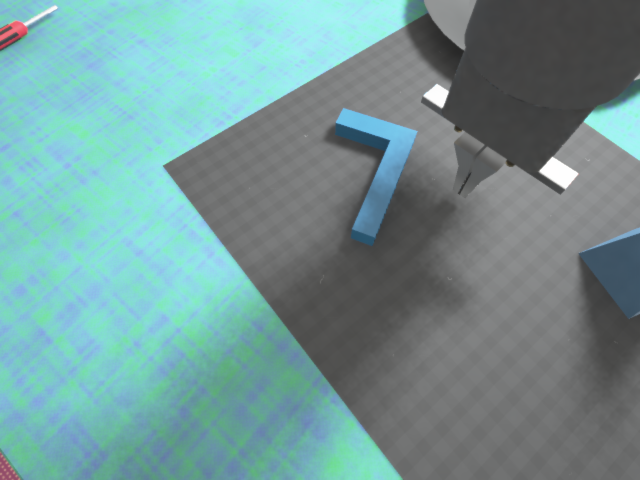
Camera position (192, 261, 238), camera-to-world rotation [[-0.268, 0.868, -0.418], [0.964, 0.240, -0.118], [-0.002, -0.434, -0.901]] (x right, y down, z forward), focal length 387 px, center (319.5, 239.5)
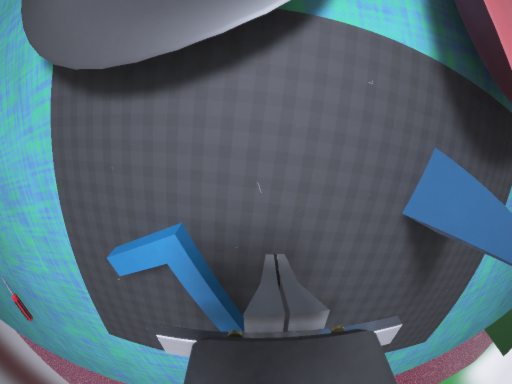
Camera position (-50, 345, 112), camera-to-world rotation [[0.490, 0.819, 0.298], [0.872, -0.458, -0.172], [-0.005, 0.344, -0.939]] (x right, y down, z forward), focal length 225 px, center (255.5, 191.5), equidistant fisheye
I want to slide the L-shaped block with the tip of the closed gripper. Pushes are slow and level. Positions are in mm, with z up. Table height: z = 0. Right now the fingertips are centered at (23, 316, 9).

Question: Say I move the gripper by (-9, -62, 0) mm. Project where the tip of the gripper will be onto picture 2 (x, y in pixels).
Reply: (182, 282)

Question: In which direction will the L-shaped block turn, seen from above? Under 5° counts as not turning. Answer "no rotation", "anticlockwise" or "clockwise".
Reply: no rotation
